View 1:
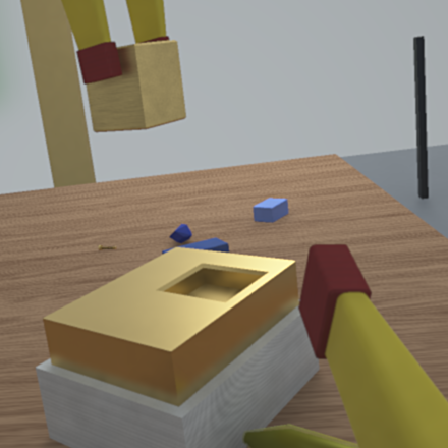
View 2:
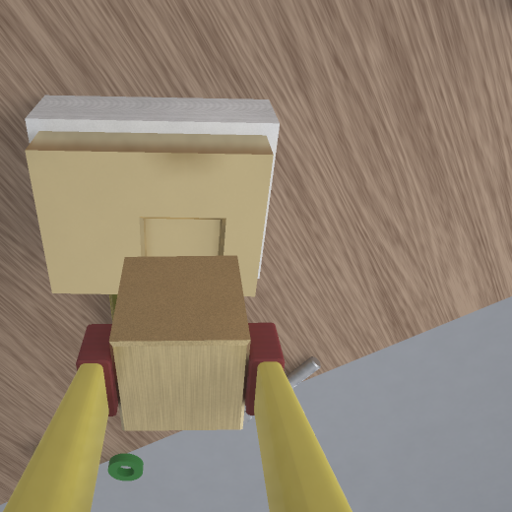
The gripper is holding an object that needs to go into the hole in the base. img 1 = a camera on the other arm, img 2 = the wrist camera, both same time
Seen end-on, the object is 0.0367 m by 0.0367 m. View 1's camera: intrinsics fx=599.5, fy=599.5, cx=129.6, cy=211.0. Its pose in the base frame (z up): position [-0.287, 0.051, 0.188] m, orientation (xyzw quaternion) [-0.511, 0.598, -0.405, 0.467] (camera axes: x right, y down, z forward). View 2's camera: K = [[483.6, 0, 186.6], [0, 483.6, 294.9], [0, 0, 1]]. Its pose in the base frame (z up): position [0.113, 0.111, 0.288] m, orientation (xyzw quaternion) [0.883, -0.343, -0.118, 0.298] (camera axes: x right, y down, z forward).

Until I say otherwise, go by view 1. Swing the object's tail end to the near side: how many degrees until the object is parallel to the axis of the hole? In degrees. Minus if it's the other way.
0

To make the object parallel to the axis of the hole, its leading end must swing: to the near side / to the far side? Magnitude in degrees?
0 degrees

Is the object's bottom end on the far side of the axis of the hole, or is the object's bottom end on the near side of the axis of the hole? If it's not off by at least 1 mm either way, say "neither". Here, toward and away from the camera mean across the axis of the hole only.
Far side

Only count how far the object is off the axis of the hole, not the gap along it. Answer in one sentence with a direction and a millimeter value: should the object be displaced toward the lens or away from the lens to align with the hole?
It should be displaced 23 mm toward the lens.

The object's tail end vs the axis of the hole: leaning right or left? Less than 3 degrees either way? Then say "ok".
ok

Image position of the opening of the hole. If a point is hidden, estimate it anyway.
[212, 281]

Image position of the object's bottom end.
[140, 125]

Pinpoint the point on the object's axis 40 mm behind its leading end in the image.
[129, 50]

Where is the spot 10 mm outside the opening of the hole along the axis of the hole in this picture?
[210, 263]

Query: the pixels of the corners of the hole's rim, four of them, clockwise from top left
[160, 289], [202, 264], [264, 272], [224, 300]

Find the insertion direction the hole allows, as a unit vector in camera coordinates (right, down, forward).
[0.14, 0.96, 0.24]

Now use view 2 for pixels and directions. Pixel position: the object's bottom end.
[182, 298]

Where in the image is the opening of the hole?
[182, 254]

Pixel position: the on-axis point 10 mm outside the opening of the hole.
[182, 264]

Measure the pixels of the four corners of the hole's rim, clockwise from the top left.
[143, 220], [222, 221], [217, 285], [145, 284]

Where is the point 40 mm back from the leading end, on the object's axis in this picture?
[181, 385]

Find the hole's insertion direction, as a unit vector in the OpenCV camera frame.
[0.00, -0.61, 0.79]

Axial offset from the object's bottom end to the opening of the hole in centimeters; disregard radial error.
8.6 cm

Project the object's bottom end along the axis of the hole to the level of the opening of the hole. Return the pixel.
[184, 192]

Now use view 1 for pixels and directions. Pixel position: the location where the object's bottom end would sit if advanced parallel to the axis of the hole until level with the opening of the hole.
[161, 272]

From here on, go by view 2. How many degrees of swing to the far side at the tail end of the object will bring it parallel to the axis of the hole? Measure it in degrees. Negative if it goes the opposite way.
0
